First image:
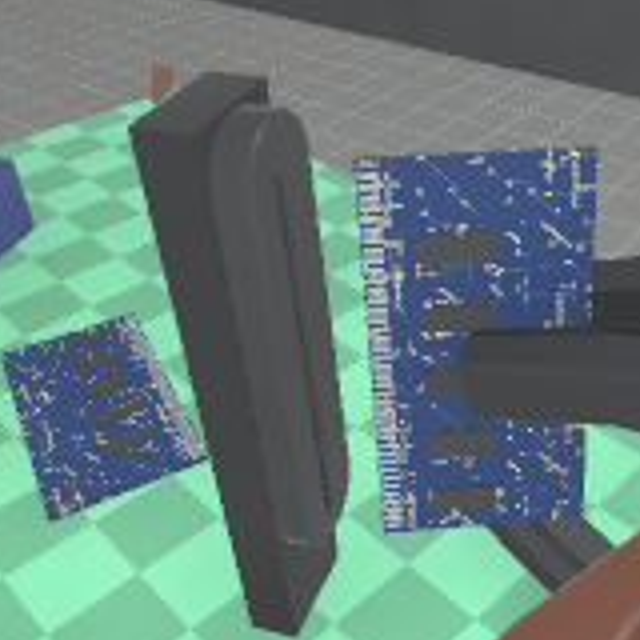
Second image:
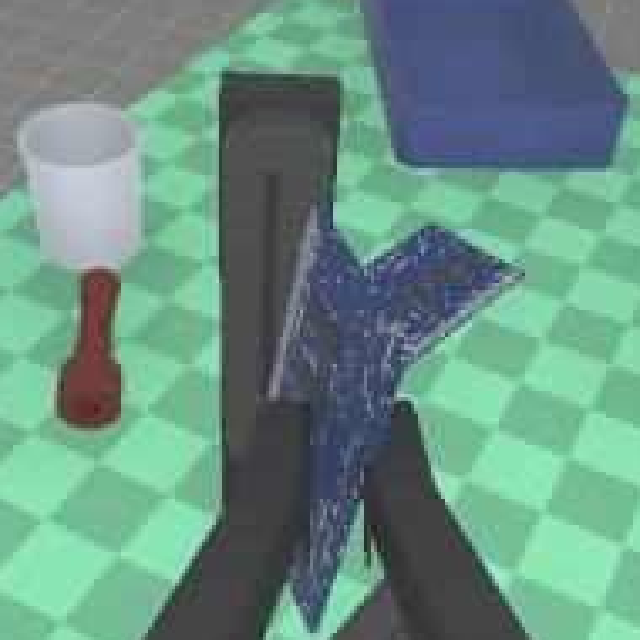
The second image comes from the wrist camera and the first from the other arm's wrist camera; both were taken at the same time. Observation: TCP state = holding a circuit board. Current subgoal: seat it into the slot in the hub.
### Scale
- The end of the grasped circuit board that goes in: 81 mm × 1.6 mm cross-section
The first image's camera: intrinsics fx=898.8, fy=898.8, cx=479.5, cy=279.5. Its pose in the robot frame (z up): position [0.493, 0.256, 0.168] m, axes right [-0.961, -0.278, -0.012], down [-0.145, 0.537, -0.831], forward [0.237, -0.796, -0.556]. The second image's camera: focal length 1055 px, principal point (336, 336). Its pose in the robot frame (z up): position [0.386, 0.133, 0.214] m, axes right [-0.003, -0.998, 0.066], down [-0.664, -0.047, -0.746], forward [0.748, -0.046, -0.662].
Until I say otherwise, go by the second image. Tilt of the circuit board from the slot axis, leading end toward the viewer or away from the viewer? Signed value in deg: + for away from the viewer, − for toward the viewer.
0
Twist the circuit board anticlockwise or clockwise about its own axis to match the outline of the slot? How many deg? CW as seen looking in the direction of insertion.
anticlockwise, 9 degrees
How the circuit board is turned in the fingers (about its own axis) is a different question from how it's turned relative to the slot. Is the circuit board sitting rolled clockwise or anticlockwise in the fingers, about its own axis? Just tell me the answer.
clockwise
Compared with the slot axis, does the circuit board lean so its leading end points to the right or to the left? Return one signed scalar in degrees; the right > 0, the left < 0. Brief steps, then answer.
Leading end at (278, 360)
30 mm back along its center line: (331, 461)
If it were straight, that would be at (274, 466)
The difference has a component of 57.0 px to the right
At about 5.15 px/mm, that's 57.0 / 5.15 = 11.1 mm
Its back end leans asin(11.1 / 30) = 22° that way, so its leading end points to the left
Answer: -22
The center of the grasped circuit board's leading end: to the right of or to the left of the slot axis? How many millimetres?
right, 2.9 mm
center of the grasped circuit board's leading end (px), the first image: (370, 363)
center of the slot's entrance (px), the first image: (308, 367)
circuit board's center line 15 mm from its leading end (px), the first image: (448, 358)
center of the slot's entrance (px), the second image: (267, 328)
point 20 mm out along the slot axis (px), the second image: (263, 391)
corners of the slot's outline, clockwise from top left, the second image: (265, 177), (277, 178), (268, 449), (258, 449)
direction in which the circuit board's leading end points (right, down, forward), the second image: [-0.38, -0.64, 0.67]
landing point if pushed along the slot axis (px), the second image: (280, 325)
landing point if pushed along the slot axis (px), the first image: (314, 353)
